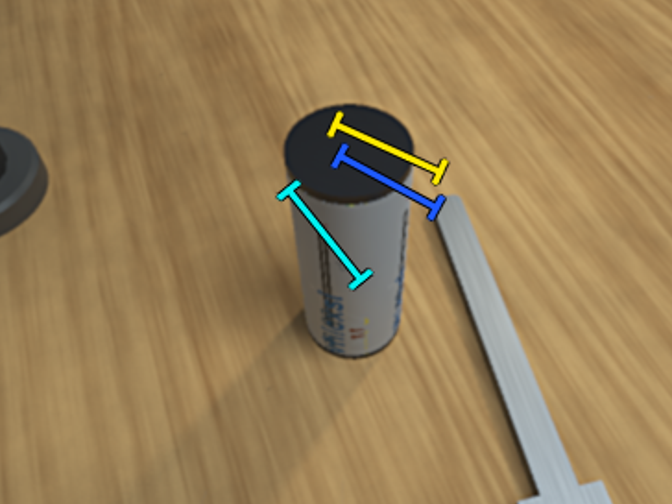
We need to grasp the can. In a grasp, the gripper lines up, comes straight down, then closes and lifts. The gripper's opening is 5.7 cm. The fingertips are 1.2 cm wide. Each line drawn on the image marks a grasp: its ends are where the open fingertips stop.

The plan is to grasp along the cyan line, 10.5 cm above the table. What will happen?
A finger hits the can on the way in.
